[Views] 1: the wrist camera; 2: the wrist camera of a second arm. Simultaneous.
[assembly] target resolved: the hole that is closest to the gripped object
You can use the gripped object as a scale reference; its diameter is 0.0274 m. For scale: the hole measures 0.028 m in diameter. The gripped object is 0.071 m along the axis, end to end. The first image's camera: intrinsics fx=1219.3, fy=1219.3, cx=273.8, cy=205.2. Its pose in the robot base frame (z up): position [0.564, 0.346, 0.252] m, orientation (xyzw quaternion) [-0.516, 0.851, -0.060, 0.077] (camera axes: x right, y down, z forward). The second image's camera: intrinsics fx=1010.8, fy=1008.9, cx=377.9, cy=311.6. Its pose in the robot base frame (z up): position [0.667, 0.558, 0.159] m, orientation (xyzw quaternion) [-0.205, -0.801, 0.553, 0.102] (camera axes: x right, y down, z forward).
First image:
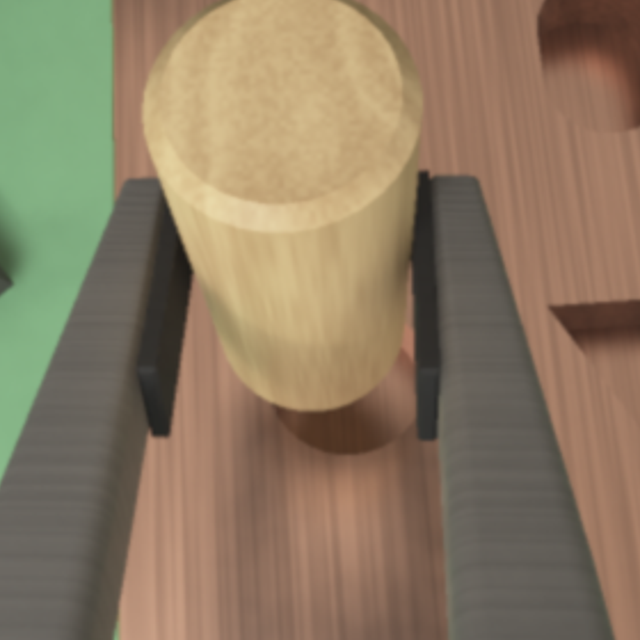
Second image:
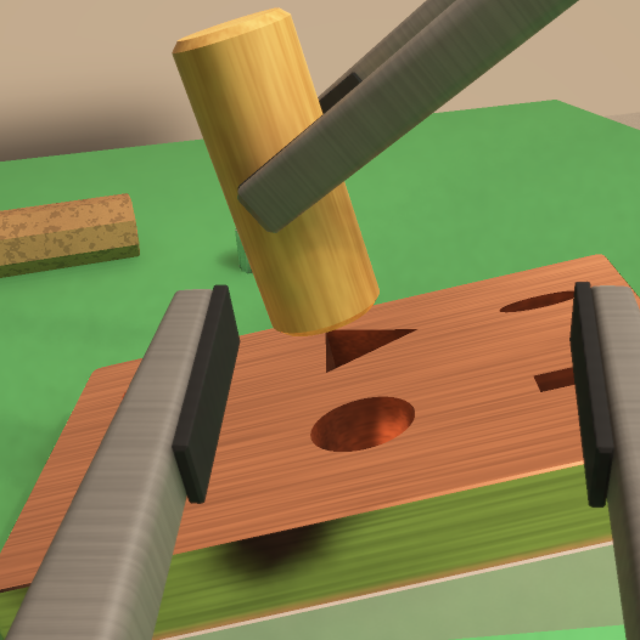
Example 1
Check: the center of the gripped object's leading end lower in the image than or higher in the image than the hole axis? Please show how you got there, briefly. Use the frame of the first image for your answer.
Leading end at (312, 324), hole at (346, 374)
Gap along the axis ≈ 33.3 mm
Pushed straight in, it lands at (321, 370)
Its miss has a component of 4.7 px toward the top of the picture
Scale that way ≈ 5.65 px/mm
Offset = 4.7 / 5.65 = 0.8 mm
=> higher
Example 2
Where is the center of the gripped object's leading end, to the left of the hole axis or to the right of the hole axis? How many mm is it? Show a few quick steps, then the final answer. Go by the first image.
Leading end at (312, 324), hole at (346, 374)
Gap along the axis ≈ 33.3 mm
Pushed straight in, it lands at (321, 370)
Its miss has a component of 24.3 px to the left
Scale that way ≈ 5.72 px/mm
Offset = 24.3 / 5.72 = 4.2 mm
=> 4.2 mm left
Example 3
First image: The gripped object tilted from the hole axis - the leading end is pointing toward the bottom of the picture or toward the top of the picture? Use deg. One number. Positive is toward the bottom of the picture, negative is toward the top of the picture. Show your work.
Leading end at (312, 324)
50 mm back along its center line: (293, 185)
If it were straight, that would be at (290, 215)
The difference has a component of 30.1 px toward the top of the picture
At about 8.43 px/mm, that's 30.1 / 8.43 = 3.6 mm
Its back end leans asin(3.6 / 50) = 4° that way, so its leading end points toward the bottom of the picture
=> 4
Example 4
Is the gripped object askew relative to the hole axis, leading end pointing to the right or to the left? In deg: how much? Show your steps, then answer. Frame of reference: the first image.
Leading end at (312, 324)
50 mm back along its center line: (293, 185)
If it were straight, that would be at (290, 215)
The difference has a component of 3.0 px to the right
At about 8.94 px/mm, that's 3.0 / 8.94 = 0.3 mm
Its back end leans asin(0.3 / 50) = 0° that way
=> 0 deg
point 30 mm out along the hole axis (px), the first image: (341, 334)
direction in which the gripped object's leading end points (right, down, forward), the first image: [0.07, 0.40, 0.91]
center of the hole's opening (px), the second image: (362, 423)
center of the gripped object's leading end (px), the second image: (328, 314)
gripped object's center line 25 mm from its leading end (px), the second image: (295, 219)
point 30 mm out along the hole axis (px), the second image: (335, 319)
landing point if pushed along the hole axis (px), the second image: (359, 431)
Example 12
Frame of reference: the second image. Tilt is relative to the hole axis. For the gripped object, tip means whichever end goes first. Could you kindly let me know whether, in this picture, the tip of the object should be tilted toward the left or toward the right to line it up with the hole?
The tip should be tilted toward the left.
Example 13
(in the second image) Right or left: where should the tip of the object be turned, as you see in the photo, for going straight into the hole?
left
